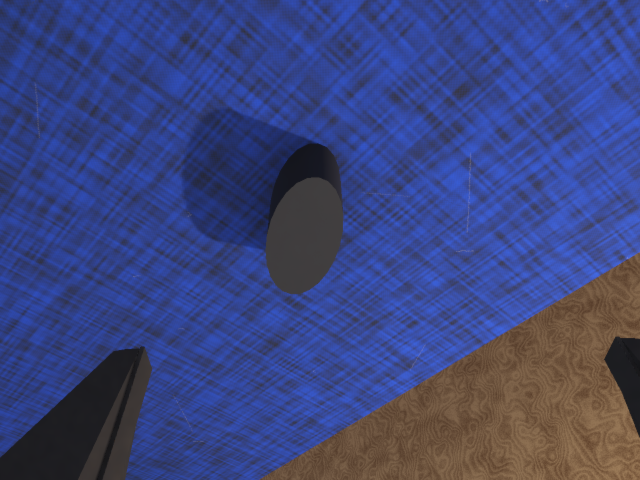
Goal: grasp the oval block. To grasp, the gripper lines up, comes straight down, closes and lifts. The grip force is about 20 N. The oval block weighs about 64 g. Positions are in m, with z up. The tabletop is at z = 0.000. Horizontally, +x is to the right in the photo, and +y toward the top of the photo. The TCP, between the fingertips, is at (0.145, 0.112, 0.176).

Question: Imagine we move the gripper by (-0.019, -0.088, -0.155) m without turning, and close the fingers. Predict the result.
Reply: It's held firmly, and lifts cleanly.

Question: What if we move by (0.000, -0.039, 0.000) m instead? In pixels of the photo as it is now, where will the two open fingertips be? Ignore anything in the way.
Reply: (182, 464) and (551, 457)

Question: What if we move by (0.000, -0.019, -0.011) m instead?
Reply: (178, 372) and (557, 364)

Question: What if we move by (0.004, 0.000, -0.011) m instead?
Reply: (179, 315) and (603, 305)

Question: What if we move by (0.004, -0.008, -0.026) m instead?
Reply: (202, 288) and (567, 280)

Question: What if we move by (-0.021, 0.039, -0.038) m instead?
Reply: (46, 72) and (484, 62)

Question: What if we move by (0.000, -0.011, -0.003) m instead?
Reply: (164, 379) and (582, 371)

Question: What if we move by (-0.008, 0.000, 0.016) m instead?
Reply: (74, 437) and (603, 426)
